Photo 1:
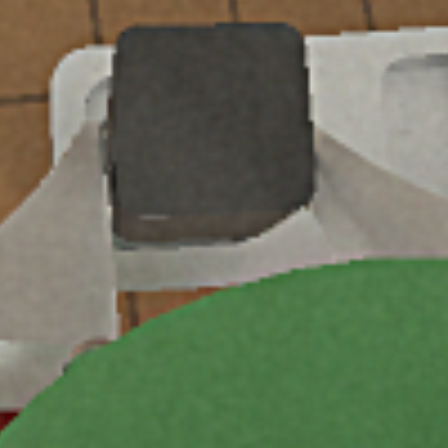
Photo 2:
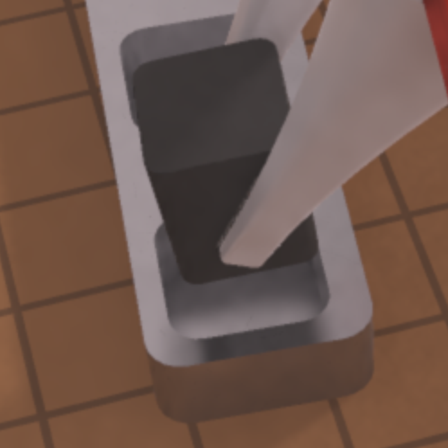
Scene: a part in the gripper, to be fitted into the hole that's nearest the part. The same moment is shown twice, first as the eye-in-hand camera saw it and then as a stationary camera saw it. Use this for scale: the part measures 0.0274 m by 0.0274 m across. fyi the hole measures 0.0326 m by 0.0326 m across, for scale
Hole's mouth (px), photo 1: x=176, y=159
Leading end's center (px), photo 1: x=189, y=161
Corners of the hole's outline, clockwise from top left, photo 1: x=83, y=75, x=258, y=67, x=270, y=240, x=89, y=251
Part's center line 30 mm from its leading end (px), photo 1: x=210, y=123
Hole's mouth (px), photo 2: x=240, y=266
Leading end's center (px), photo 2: x=242, y=219
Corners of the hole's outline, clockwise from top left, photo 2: x=149, y=219, x=305, y=193, x=335, y=315, x=172, y=343
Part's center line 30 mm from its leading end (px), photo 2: x=215, y=118
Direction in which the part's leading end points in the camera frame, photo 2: [0.14, 0.52, 0.84]
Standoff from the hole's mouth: 13.9 mm
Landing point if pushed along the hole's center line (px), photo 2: x=247, y=263
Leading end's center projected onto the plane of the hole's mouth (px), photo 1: x=179, y=167
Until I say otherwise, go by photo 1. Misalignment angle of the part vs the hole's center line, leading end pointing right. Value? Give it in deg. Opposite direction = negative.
2
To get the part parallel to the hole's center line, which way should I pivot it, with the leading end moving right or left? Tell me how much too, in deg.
Left, 2°
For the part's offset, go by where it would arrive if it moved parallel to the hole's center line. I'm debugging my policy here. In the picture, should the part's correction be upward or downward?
Upward
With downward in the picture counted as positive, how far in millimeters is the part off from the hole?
+1.5 mm
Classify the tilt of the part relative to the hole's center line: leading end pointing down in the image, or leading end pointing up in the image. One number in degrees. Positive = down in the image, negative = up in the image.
6
